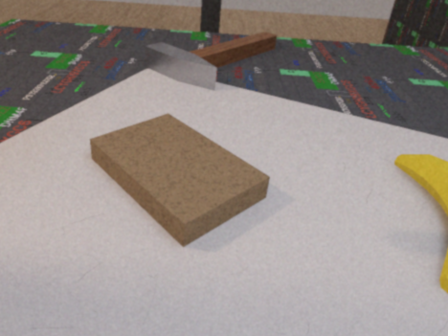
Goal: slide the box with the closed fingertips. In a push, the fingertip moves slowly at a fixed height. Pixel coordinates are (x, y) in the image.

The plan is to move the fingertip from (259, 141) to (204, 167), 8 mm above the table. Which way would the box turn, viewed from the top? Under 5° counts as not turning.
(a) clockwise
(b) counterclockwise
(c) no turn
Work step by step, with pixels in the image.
In the image, it goes mostly left.
The center of mass is at (174, 167).
The push's line passes below the center of mass.
Pushing left, below the center of mass, turns it clockwise.
Answer: a
